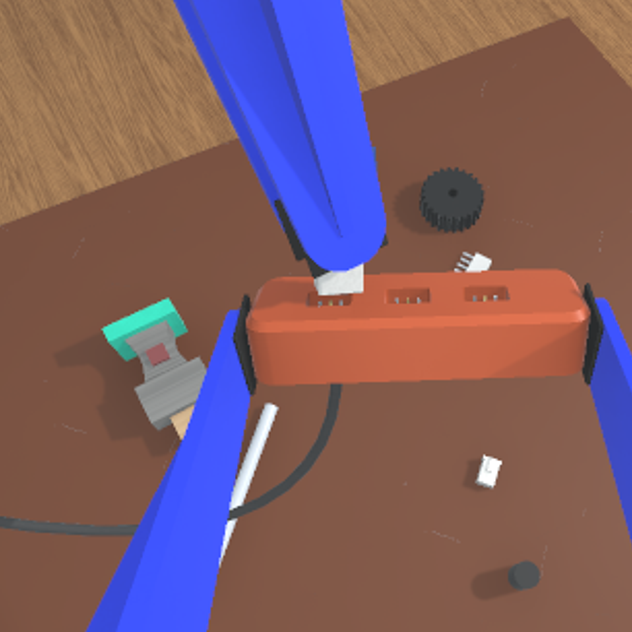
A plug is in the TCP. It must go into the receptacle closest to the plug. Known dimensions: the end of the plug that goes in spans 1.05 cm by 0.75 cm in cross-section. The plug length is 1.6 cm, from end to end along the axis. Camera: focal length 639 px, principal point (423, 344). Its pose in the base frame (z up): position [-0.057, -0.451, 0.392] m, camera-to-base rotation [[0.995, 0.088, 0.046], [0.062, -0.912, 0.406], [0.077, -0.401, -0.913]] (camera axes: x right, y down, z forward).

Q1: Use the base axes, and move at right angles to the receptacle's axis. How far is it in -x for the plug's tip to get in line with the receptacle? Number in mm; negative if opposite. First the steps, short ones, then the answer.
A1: Move right ≈ -2.4 mm, along [0.98, 0.21, 0.00]
Move away from the camera ≈ -1.2 mm, along [-0.17, 0.80, -0.58]
x: -2.4 × 0.98 + -1.2 × -0.17 = -2.1 mm
=> 2.1
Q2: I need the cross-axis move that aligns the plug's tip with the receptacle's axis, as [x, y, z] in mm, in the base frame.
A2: [-2.1, -1.4, 0.7]
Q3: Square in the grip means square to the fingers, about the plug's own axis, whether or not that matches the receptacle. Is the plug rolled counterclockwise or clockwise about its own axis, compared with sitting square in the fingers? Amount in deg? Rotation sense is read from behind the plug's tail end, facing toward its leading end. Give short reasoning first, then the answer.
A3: Across its leading end, its midline runs from (316, 289) to (360, 286)
Square in the fingers, that would run from (317, 291) to (358, 284)
So it's rolled about 11° clockwise
=> 11 degrees clockwise
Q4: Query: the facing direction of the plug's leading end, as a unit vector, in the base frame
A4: [0.04, -0.60, -0.80]
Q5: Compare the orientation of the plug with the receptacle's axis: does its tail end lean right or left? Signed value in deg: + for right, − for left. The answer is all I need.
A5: 5
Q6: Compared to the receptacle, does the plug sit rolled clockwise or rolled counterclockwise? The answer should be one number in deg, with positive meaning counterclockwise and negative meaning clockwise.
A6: 16
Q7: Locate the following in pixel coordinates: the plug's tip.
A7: (338, 288)
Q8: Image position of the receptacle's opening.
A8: (329, 298)
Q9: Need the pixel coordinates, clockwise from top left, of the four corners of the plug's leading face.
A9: (313, 283), (356, 280), (363, 293), (319, 296)
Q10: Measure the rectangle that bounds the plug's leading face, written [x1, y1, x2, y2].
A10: [313, 280, 363, 296]
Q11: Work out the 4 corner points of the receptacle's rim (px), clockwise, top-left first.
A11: (308, 291), (353, 290), (351, 305), (304, 306)
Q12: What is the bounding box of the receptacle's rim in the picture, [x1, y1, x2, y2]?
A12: [304, 290, 353, 306]
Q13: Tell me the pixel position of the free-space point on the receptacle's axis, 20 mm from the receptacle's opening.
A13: (320, 217)
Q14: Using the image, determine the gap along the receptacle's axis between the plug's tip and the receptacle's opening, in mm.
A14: 1.8
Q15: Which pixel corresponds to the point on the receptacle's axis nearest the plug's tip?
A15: (328, 291)
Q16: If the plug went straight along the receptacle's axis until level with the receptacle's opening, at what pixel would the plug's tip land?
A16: (339, 295)
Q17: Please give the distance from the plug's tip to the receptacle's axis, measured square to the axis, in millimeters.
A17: 2.6
